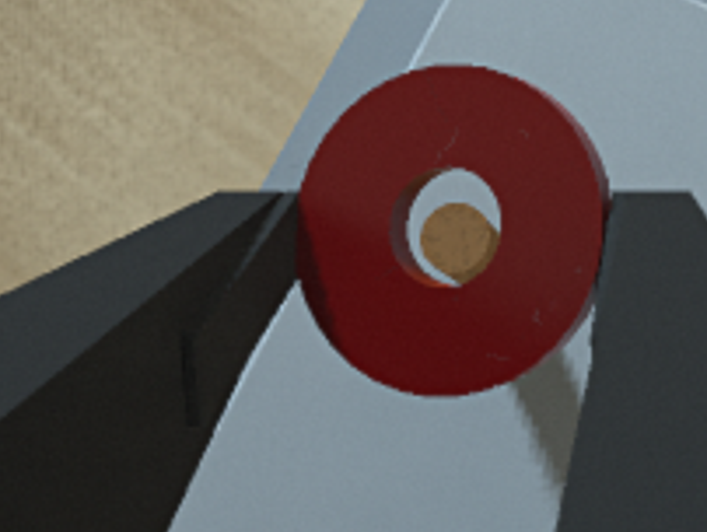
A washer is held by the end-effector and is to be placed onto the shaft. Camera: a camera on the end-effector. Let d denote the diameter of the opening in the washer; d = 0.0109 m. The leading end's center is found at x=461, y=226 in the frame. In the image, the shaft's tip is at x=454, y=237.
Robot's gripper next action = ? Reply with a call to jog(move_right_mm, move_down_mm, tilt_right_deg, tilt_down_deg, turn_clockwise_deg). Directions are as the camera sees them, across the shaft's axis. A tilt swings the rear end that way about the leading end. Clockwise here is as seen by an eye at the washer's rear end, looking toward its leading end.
jog(-2.5, -0.5, 11, -8, 0)
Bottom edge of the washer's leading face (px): x=459, y=391
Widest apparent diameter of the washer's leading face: 324 px
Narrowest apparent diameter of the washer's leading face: 297 px
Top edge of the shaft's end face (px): x=456, y=202
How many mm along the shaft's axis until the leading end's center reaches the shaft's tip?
Can't tell exactly from nearly end-on: probably 4 to 20 mm. A side view would help.
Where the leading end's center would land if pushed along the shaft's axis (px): x=478, y=242
